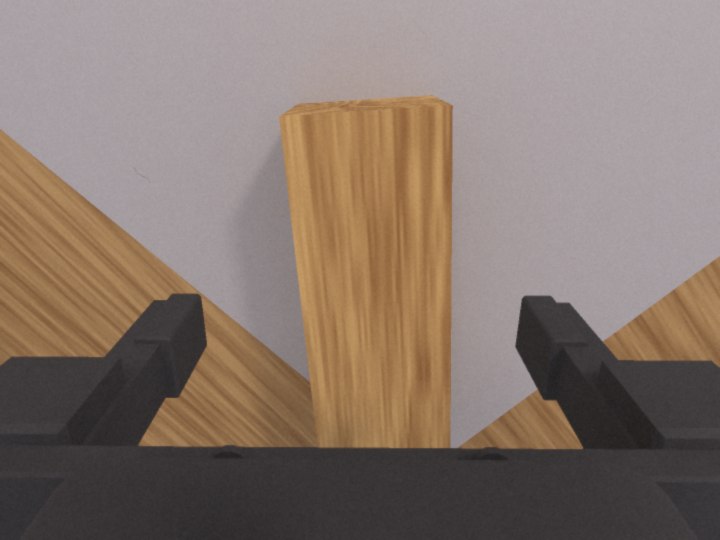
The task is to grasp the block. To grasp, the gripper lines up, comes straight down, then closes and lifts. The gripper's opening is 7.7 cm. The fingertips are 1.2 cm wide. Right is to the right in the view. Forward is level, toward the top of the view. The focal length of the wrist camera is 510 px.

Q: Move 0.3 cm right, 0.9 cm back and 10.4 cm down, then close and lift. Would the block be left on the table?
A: No

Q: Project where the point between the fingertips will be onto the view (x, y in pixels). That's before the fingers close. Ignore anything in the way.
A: (368, 227)

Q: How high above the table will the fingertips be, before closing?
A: 3.3 cm

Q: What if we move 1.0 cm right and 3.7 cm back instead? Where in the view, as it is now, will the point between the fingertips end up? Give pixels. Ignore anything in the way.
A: (398, 442)

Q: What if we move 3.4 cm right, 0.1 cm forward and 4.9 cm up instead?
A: (577, 463)
